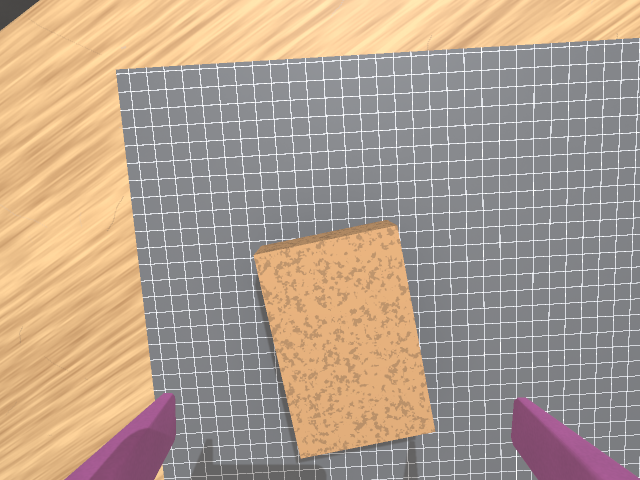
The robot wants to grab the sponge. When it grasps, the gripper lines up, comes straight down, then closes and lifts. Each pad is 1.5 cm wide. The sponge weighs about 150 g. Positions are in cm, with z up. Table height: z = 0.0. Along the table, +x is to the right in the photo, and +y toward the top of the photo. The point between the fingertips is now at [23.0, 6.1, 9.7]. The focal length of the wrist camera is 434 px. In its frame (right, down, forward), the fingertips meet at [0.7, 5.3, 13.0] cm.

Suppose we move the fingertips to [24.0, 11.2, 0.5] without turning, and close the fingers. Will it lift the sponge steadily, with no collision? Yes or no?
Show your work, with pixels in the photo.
Open fingertips: [248, 218] and [453, 221]
Their height above the table: 0.5 cm
Way in: clear.
The fingers overlap it by 2.3 cm from their tips.
They meet a corner or a slope.
That's too steep for friction to hold.
Answer: No

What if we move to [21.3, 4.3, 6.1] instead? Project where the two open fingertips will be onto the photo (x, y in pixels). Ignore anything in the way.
[160, 409] and [422, 412]

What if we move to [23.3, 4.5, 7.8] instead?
[203, 431] and [494, 435]
